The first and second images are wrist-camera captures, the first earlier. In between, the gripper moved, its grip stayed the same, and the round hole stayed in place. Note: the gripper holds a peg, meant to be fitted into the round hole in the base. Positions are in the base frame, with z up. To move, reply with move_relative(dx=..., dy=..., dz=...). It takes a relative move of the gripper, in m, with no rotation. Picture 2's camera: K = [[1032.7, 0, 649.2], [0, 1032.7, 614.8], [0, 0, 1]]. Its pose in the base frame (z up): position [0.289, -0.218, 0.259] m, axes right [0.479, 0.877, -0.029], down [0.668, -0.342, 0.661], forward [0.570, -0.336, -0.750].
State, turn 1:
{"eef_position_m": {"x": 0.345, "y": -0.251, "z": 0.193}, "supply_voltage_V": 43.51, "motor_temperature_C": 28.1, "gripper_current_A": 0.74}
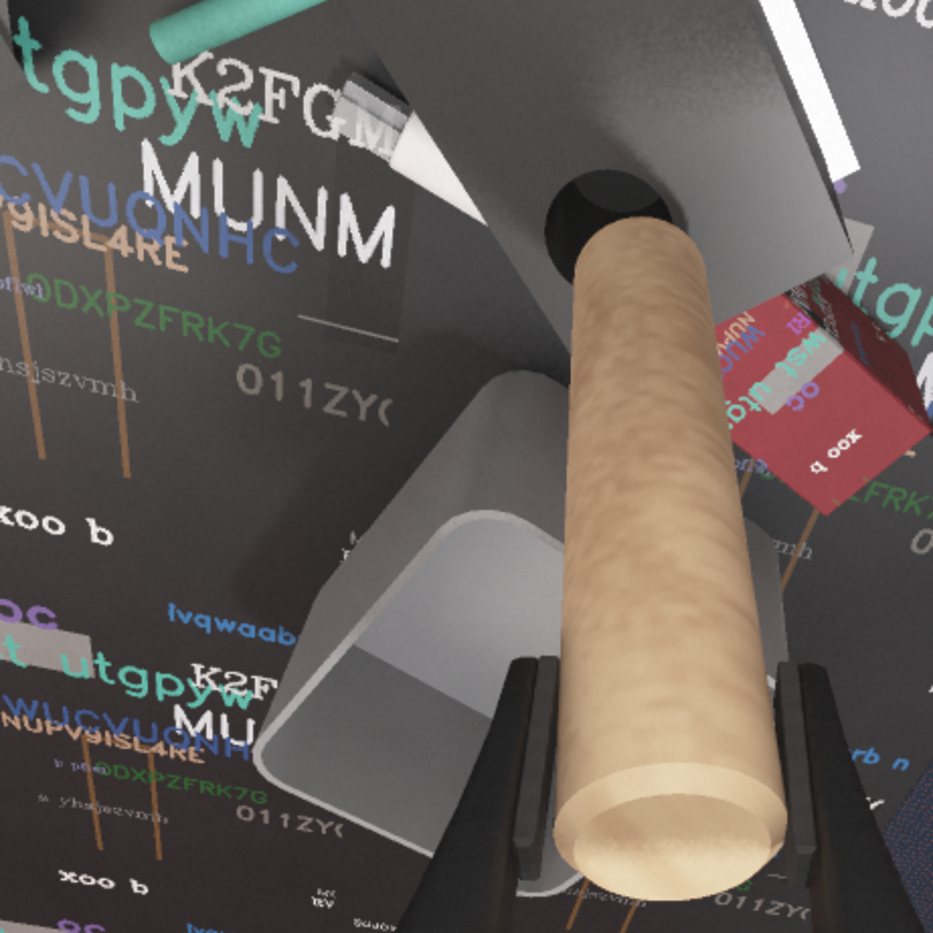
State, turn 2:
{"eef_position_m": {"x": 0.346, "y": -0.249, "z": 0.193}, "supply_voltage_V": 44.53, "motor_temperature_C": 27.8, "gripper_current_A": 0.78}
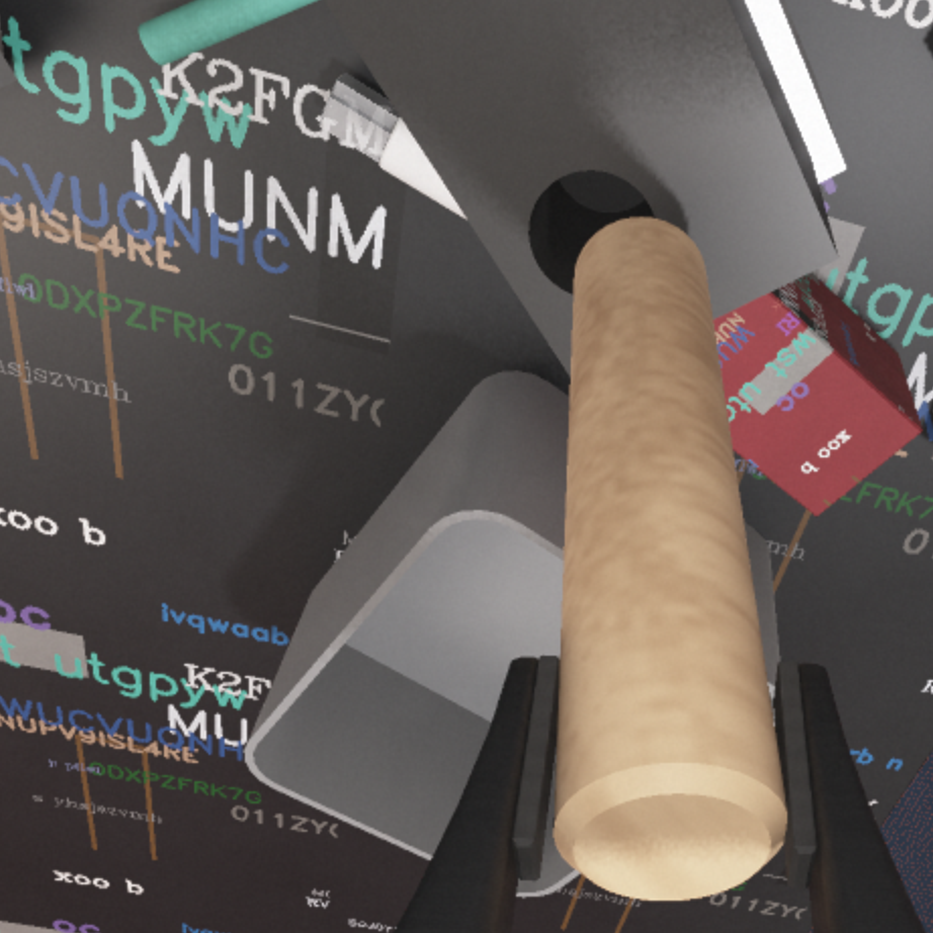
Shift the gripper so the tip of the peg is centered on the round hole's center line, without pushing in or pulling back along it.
move_relative(dx=-0.006, dy=-0.005, dz=0.000)
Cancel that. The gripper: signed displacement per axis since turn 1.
{"x": 0.001, "y": 0.002, "z": 0.000}
